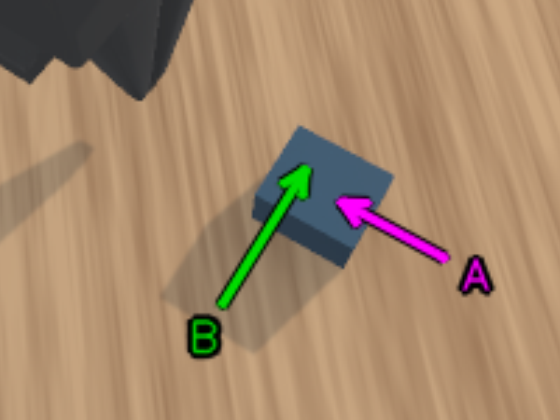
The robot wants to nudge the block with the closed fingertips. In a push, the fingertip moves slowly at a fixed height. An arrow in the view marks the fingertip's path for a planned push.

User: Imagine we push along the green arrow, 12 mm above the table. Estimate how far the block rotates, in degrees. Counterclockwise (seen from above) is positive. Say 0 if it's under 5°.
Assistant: -49
